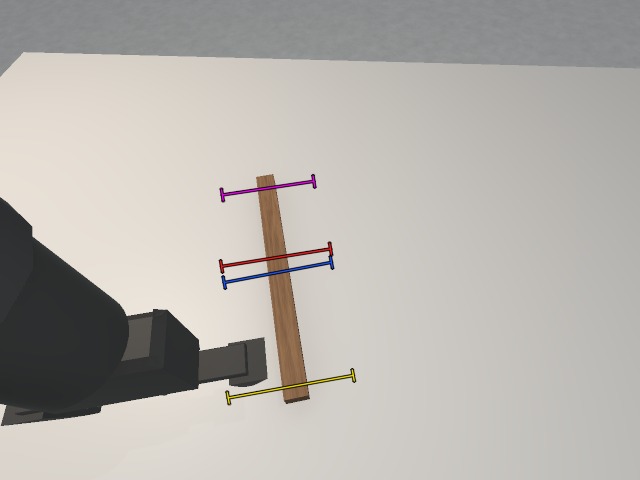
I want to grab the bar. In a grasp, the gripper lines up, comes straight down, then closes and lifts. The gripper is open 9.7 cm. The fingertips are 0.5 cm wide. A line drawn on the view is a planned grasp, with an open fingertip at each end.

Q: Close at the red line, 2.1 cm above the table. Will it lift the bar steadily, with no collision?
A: No.
